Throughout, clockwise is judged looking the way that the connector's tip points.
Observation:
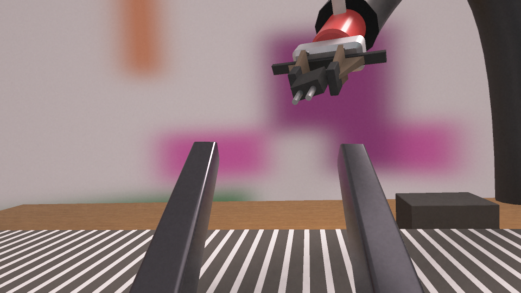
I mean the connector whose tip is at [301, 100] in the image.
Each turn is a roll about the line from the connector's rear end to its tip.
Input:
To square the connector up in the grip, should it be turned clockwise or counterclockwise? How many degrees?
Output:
counterclockwise, 13 degrees
